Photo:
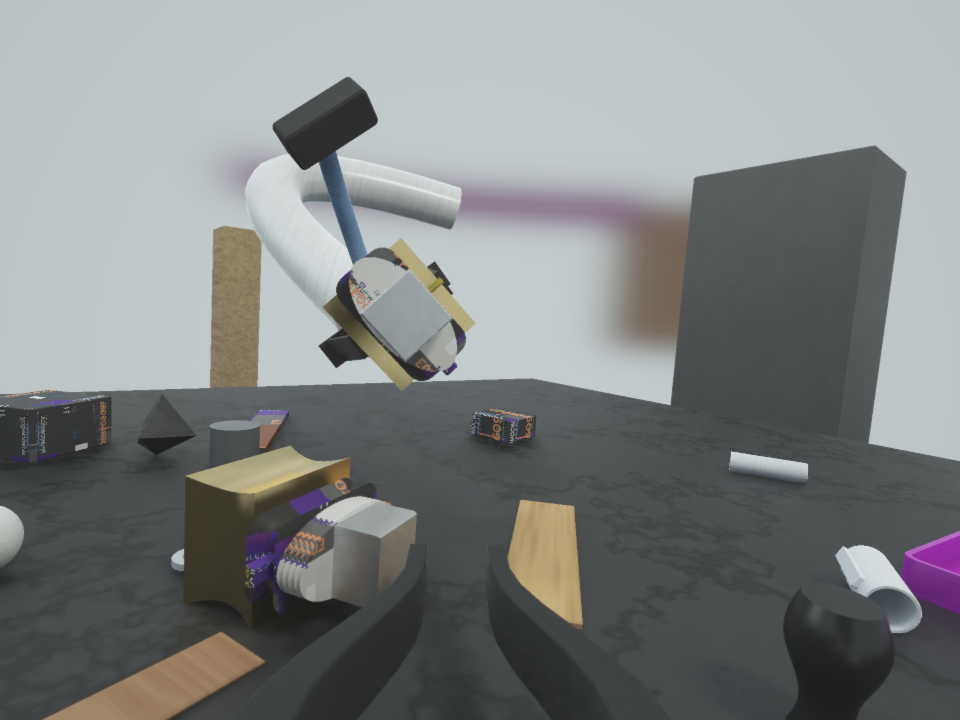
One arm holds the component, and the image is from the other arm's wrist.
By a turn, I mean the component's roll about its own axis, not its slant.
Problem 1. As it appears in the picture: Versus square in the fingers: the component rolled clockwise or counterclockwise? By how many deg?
Counterclockwise, 6 degrees

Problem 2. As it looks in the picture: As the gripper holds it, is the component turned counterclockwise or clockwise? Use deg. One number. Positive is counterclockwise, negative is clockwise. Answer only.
+6

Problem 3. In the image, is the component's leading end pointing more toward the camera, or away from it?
Toward
